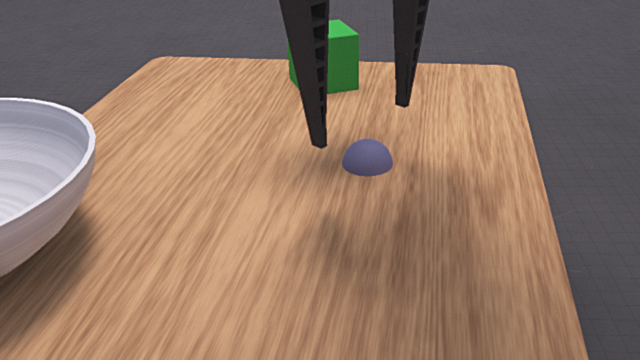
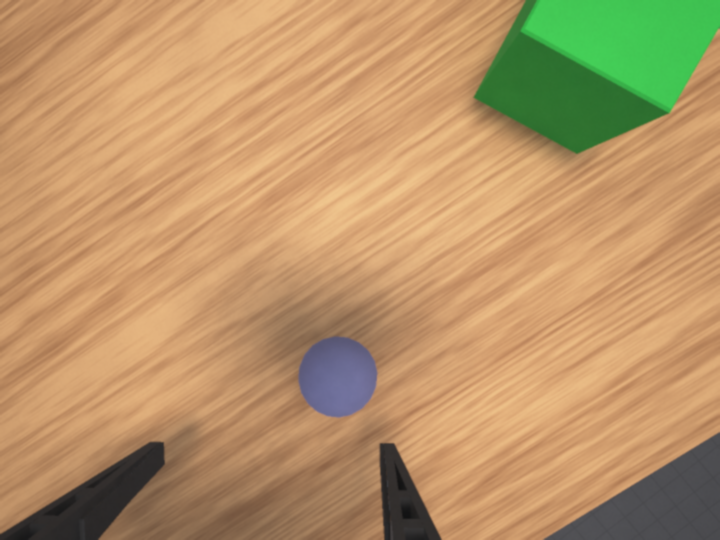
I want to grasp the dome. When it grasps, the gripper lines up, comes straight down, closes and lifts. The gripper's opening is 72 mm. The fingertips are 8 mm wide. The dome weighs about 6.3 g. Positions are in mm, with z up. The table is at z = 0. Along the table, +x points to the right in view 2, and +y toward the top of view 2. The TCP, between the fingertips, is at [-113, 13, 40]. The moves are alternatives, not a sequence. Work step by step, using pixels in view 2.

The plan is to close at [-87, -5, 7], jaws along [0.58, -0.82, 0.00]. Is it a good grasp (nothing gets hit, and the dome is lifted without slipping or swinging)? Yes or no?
Open fingertips: [303, 383] and [401, 518]
Their height above the table: 7 mm
Way in: a finger hits the dome at [307, 383].
Answer: No

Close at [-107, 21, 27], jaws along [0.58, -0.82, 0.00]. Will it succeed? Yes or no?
Open fingertips: [239, 332] and [354, 489]
Their height above the table: 27 mm
Way in: clear.
Between the pads: nothing. They close 12 mm short of it.
Answer: No
